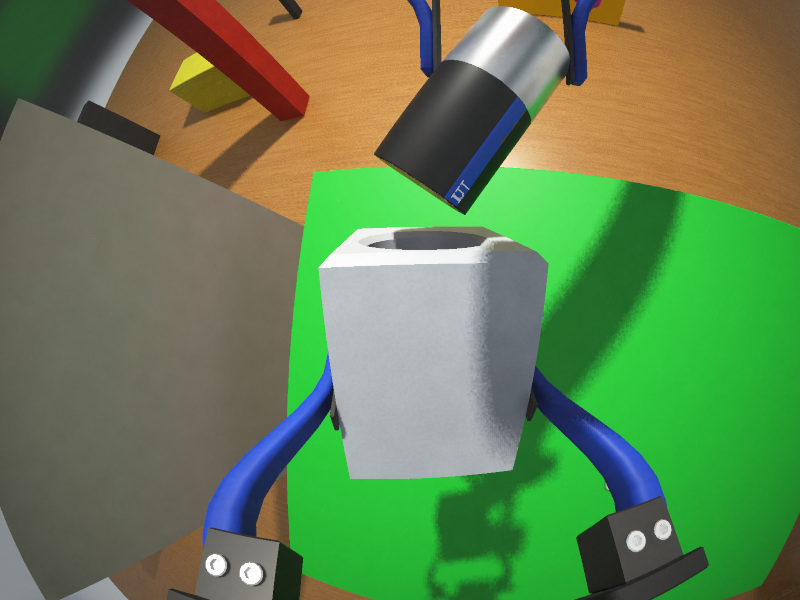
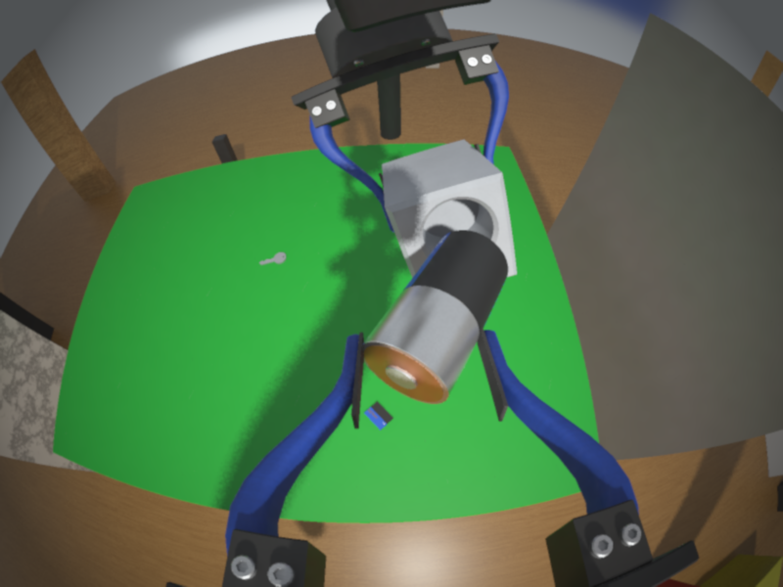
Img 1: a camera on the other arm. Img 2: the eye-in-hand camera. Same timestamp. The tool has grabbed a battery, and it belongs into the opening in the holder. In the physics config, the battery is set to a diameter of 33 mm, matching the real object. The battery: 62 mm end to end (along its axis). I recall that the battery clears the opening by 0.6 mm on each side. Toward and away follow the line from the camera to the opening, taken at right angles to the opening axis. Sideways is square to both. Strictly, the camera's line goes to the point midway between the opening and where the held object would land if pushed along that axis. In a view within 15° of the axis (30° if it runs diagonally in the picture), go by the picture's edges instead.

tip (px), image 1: [419, 184]
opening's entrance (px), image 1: [424, 238]
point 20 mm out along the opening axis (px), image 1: [422, 169]
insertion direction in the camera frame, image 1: [0.02, 0.94, 0.35]
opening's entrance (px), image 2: [460, 234]
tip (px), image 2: [472, 261]
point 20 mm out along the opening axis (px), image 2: [470, 257]
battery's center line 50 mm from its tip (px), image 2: [418, 350]
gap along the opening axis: 15.9 mm
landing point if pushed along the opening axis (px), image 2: [463, 243]
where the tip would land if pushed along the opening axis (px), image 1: [420, 236]
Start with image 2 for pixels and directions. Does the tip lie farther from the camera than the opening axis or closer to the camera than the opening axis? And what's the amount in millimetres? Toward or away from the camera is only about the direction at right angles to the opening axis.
farther, 5.3 mm
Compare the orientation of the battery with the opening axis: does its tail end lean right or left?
left
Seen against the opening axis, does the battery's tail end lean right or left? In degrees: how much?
left, 35°
